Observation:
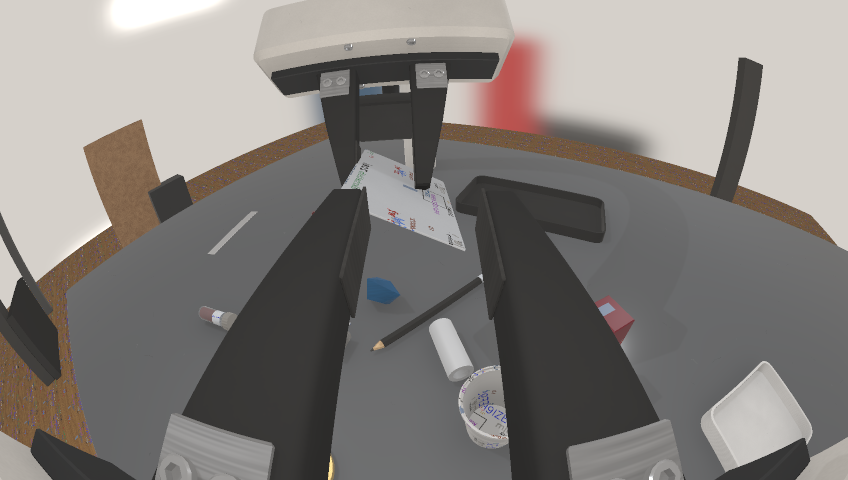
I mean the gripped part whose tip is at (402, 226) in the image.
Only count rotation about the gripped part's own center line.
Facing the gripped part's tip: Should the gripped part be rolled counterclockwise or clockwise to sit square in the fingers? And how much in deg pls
28 deg counterclockwise
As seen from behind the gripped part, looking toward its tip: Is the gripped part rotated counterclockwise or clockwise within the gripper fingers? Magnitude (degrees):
28 deg counterclockwise
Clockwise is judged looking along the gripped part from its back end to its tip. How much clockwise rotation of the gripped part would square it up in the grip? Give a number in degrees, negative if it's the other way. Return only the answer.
28
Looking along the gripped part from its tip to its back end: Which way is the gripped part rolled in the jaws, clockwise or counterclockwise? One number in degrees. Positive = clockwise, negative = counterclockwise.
28
